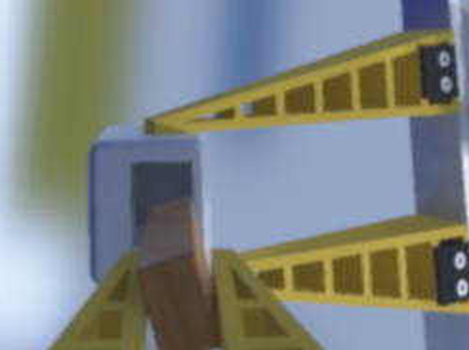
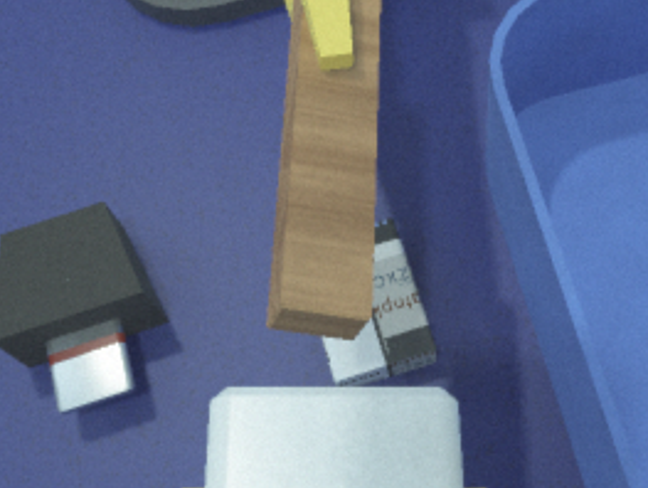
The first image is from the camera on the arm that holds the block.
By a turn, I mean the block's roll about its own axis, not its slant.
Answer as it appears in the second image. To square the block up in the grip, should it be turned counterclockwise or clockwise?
counterclockwise
